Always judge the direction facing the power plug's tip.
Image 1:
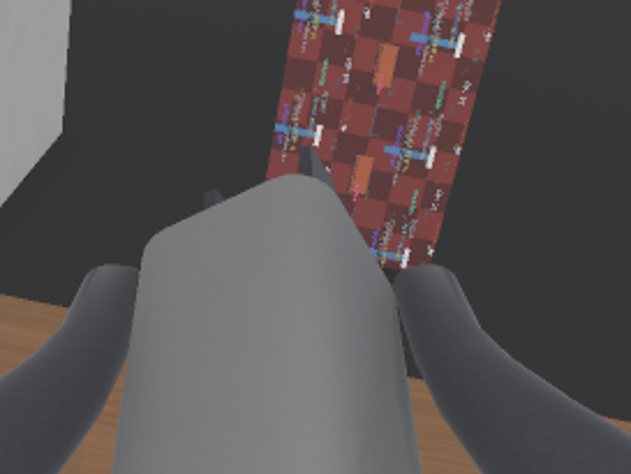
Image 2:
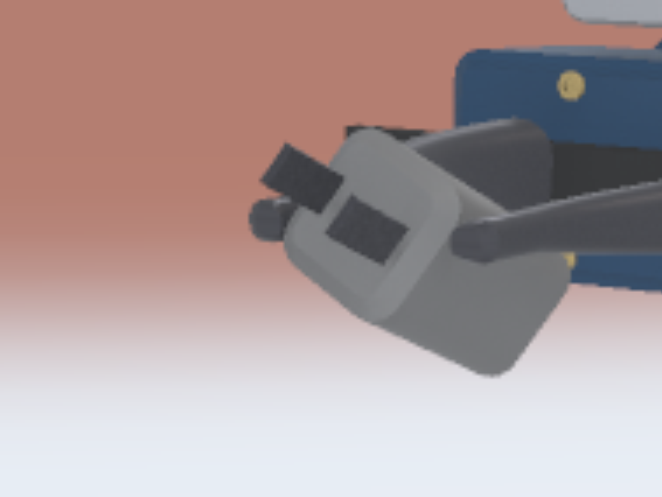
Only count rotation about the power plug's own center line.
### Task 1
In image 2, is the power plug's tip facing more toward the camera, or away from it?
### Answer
Toward
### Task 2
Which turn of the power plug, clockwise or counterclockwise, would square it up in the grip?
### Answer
Counterclockwise
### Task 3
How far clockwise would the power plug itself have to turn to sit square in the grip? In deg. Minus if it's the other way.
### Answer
-28
